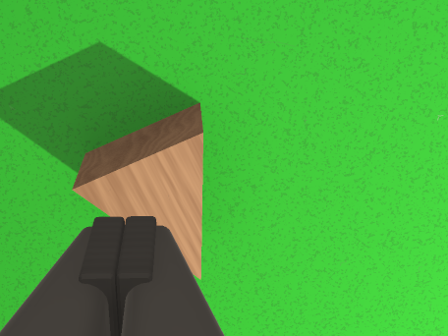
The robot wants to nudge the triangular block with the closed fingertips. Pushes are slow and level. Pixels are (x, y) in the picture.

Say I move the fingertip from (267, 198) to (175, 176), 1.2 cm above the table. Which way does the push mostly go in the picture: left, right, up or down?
left

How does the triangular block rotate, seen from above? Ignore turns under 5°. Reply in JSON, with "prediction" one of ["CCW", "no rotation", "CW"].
{"prediction": "no rotation"}
